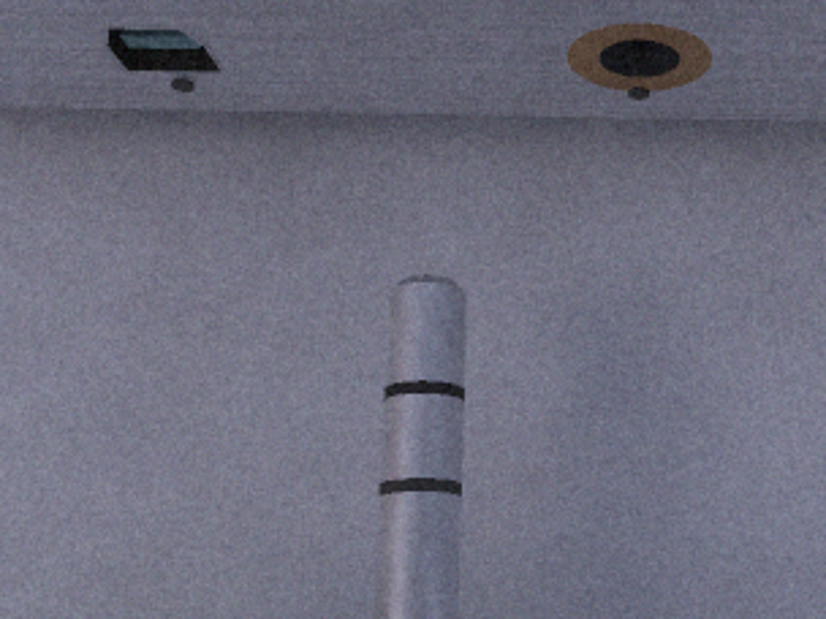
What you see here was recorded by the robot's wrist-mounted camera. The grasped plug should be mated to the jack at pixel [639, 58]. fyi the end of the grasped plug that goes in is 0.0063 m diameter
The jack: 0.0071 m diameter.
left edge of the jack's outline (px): [598, 56]
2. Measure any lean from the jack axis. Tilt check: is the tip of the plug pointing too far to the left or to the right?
left
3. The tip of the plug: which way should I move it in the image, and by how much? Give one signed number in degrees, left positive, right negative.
-2°
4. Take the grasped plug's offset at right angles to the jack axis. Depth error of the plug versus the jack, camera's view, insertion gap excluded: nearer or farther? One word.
farther
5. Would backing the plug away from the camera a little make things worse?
Yes
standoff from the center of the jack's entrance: 20 mm
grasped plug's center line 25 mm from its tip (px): [416, 598]
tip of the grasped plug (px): [429, 283]
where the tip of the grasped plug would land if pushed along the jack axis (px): [446, 70]
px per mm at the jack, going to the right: 11.5
